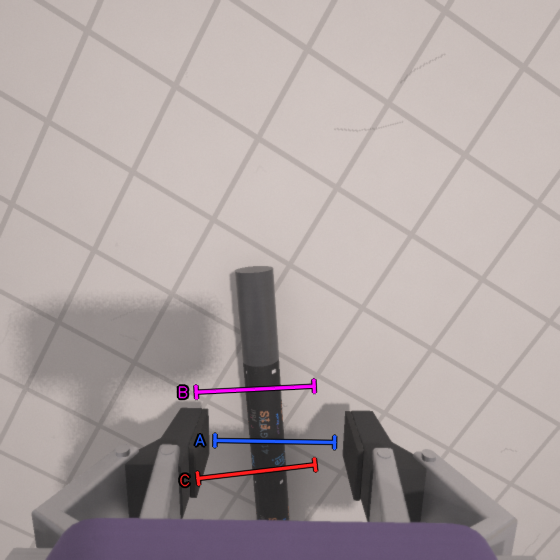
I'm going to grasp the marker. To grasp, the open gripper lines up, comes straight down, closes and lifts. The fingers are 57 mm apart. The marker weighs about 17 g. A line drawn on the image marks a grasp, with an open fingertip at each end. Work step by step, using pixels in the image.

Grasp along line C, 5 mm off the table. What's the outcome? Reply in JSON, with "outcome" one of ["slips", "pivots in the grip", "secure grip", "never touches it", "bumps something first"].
Open fingertips: (198, 478) and (315, 464)
Way in: clear.
The fingers overlap it by 11 mm from their tips.
Width at the pads: 18 mm
Once gripped, the pads press on it head-on.
Weight: about 17 g
Center of mass: (265, 419), 29 mm horizontally from the middle of where it's gripped
The pads can hold that.
Answer: {"outcome": "secure grip"}
